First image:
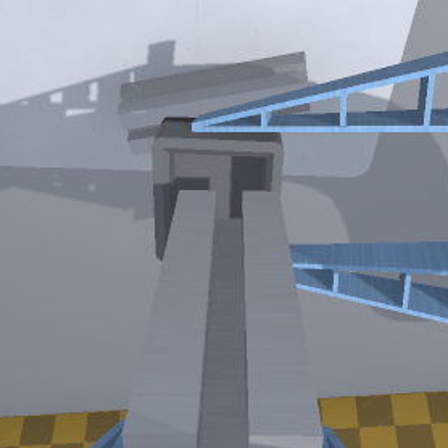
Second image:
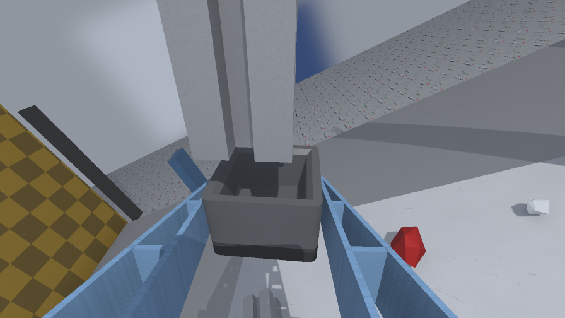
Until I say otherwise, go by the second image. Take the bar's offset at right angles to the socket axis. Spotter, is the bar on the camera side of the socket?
Yes

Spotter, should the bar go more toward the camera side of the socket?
No

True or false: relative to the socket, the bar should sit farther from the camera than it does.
True

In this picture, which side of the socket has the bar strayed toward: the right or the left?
It has strayed toward the left.

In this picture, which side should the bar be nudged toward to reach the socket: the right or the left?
It should be nudged toward the right.
